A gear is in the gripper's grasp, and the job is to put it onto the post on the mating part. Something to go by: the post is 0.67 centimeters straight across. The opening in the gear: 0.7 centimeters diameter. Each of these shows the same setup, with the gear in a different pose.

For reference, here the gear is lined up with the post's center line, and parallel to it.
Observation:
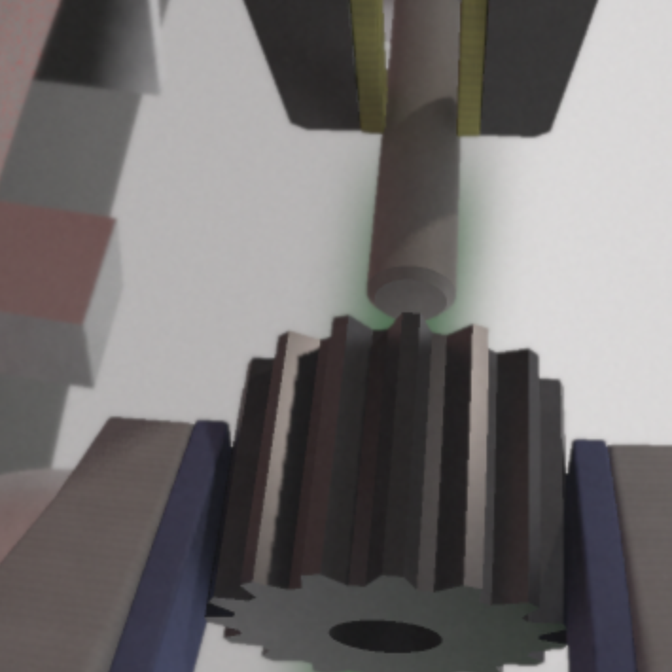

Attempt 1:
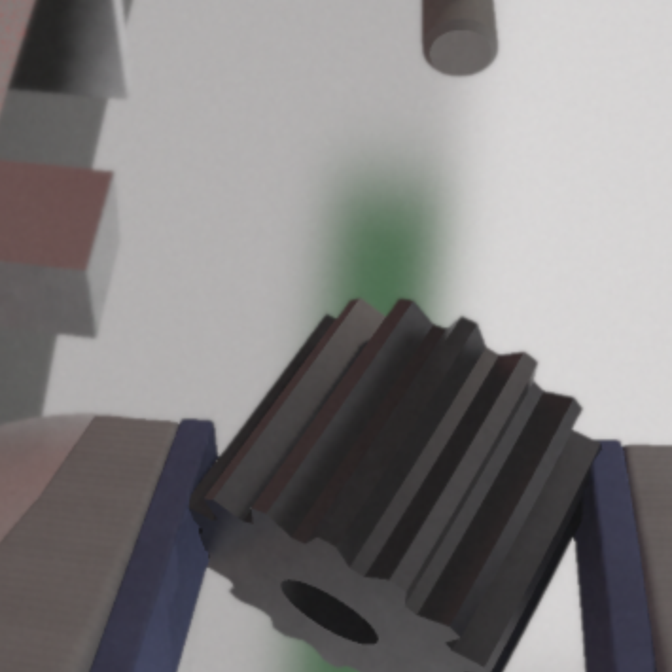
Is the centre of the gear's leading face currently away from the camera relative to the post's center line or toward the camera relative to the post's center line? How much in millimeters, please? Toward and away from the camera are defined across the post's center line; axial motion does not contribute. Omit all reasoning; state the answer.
away, 4 mm
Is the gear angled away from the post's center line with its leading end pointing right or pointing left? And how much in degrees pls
right, 28 degrees
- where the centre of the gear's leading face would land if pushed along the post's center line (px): [444, 84]

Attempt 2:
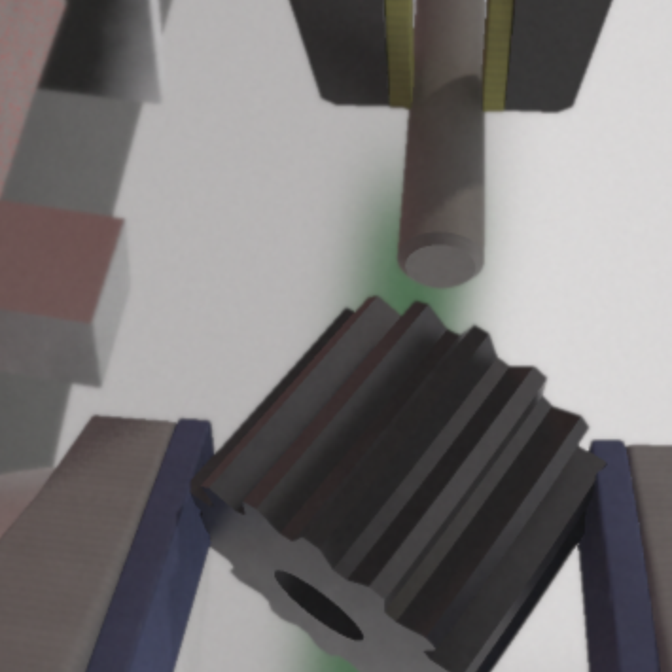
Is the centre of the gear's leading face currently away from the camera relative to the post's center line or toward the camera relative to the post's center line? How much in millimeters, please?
0 mm
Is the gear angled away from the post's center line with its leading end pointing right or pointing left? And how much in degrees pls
right, 31 degrees
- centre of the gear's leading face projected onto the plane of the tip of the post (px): [470, 267]

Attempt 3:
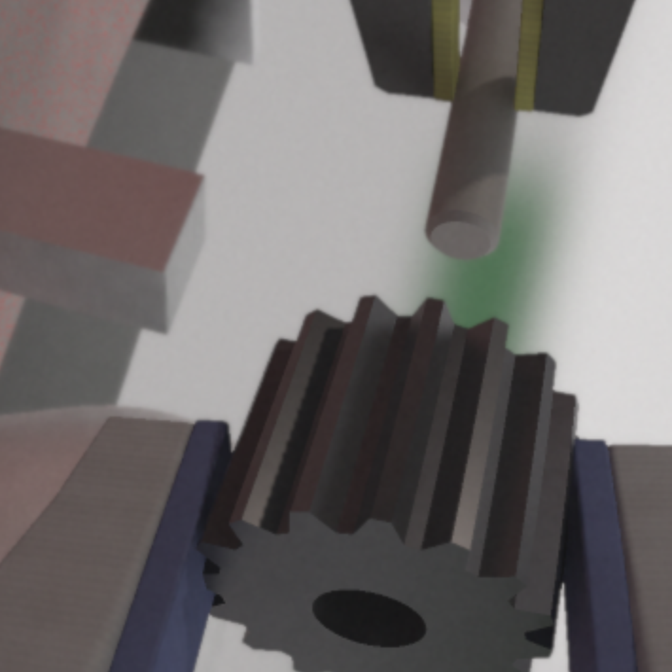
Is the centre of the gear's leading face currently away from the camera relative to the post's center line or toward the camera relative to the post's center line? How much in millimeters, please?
toward, 8 mm
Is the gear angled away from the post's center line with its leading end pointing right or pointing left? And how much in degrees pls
right, 2 degrees
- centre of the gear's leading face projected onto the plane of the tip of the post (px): [465, 178]

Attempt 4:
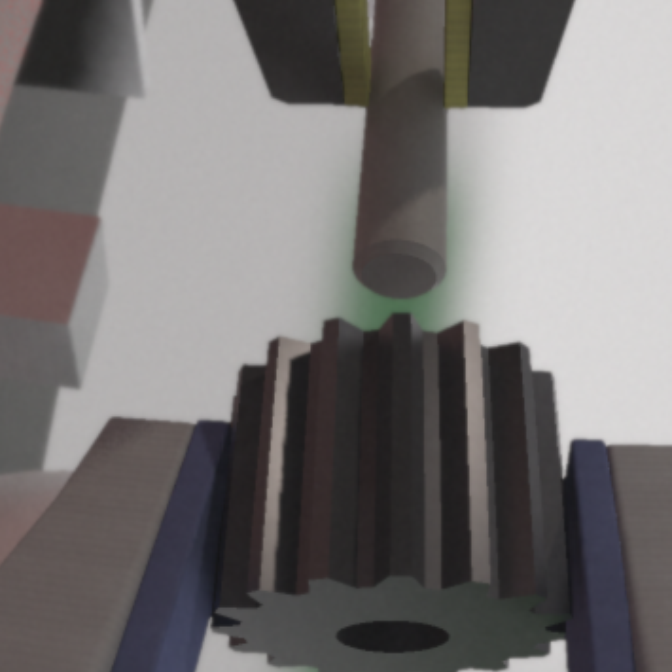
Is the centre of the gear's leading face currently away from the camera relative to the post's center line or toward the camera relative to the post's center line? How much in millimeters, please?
away, 3 mm
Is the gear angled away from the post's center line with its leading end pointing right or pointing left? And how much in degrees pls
left, 2 degrees
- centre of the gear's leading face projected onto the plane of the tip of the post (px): [400, 305]

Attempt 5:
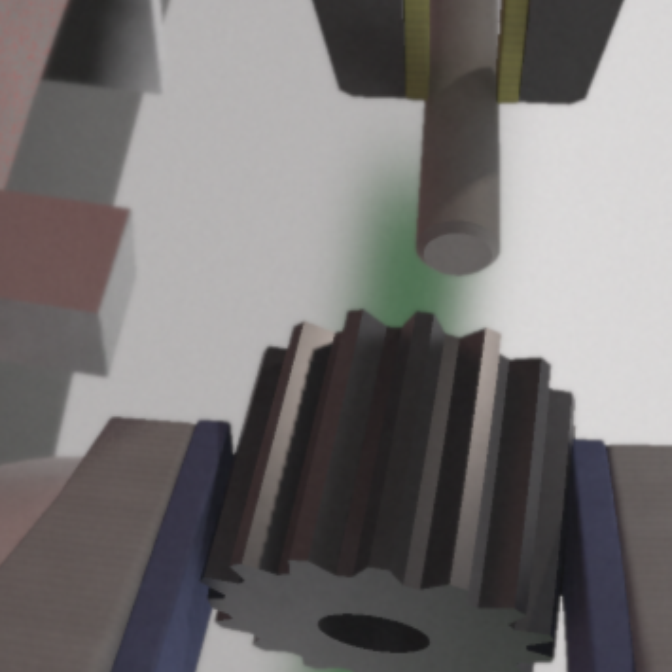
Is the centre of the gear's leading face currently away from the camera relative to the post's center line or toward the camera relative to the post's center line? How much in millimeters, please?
toward, 1 mm
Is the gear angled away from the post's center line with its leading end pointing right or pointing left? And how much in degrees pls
right, 5 degrees
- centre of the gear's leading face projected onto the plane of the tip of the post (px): [425, 244]
